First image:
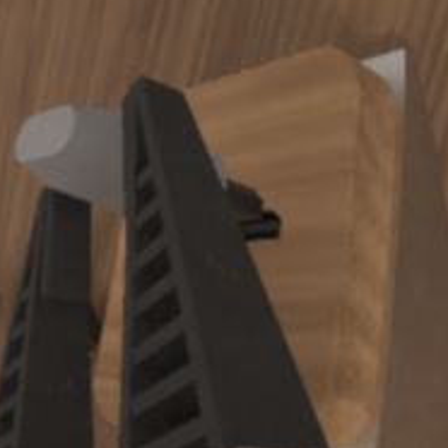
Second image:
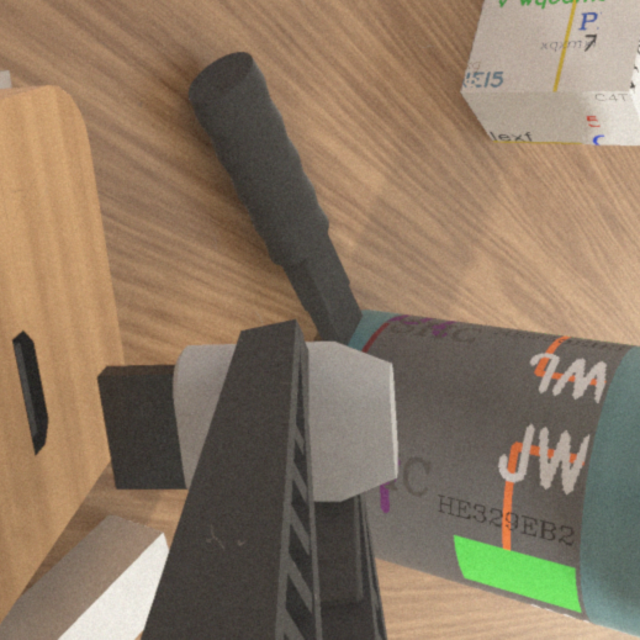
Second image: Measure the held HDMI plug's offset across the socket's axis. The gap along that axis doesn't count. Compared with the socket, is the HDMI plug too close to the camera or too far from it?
Too far
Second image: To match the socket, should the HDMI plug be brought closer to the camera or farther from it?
Closer
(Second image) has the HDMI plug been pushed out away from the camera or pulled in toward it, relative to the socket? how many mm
pushed out away from the camera, 2.1 mm
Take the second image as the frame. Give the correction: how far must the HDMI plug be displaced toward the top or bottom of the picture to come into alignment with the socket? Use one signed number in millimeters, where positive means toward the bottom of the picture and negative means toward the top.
-4.0 mm
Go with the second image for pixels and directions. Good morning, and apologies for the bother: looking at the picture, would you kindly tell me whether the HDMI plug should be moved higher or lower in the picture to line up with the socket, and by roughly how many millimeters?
Higher, by 4.0 mm
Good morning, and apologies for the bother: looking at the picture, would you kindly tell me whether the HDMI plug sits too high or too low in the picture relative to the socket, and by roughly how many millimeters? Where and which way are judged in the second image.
Too low, by 4.0 mm
